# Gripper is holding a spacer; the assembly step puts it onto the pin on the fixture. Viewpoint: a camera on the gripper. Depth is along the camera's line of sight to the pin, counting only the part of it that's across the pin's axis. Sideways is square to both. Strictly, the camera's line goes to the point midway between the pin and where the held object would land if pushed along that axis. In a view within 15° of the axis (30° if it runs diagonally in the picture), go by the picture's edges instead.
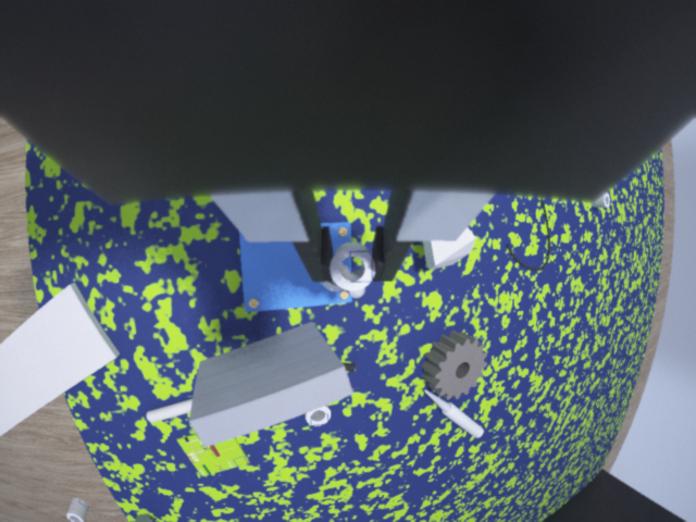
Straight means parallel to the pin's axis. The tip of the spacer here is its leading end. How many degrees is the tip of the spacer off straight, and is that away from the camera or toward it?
18°, away from the camera
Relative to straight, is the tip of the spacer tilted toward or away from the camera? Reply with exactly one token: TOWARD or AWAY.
AWAY
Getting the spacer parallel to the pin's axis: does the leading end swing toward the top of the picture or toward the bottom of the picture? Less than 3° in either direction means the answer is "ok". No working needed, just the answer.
down
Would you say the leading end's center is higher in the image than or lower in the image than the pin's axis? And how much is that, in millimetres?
higher, 10.3 mm
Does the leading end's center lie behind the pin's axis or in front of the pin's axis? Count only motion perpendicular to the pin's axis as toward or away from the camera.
in front
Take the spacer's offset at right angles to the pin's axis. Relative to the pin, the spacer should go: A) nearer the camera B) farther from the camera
B
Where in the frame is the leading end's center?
[352, 261]
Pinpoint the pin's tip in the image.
[358, 290]
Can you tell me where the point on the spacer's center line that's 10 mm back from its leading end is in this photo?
[352, 264]
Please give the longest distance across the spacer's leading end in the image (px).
39 px
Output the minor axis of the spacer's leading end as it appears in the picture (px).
38 px
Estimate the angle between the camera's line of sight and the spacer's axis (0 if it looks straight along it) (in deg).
8°
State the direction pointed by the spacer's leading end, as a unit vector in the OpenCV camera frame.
[0.03, -0.15, 0.99]
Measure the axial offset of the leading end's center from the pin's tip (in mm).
4.6 mm
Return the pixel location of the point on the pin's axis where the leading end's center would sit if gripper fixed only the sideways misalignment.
[362, 293]
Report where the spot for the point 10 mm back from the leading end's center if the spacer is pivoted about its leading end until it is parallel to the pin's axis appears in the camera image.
[361, 264]
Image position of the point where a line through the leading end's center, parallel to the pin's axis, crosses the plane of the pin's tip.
[348, 259]
